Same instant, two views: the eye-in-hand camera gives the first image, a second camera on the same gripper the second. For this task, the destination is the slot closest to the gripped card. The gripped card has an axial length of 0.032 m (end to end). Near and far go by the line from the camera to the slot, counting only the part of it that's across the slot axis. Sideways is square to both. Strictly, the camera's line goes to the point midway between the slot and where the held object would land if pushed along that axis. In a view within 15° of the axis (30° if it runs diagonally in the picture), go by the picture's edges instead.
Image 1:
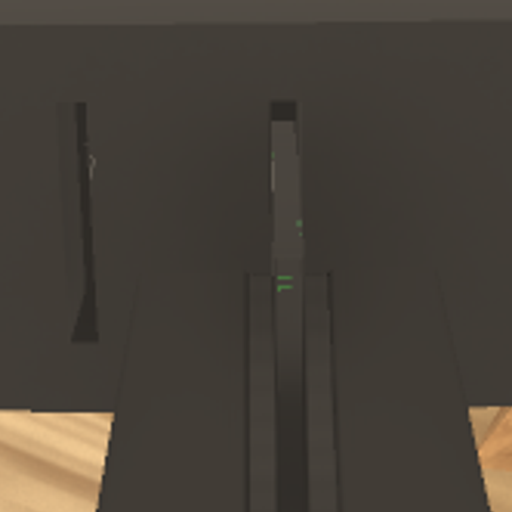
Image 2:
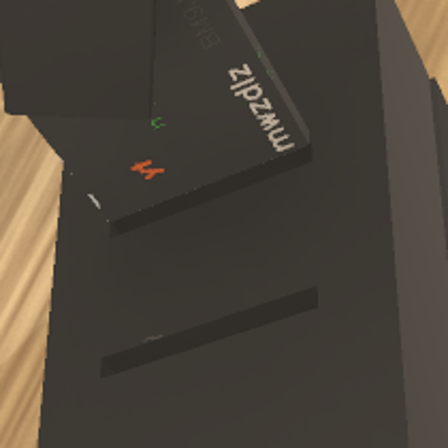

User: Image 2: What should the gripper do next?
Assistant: Shift the gripped card 0.8 mm left and 0.6 mm farther from the camera. Then slide it straight in.
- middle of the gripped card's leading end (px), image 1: (283, 242)
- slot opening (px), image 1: (285, 225)
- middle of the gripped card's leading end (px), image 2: (206, 178)
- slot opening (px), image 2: (207, 192)
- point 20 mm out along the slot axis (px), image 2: (115, 58)
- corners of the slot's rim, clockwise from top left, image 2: (110, 220), (311, 142), (312, 161), (109, 239)
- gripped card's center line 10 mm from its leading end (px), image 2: (162, 113)
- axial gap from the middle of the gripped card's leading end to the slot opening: 1.9 mm
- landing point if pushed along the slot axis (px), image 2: (214, 190)
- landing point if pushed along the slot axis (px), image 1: (283, 234)
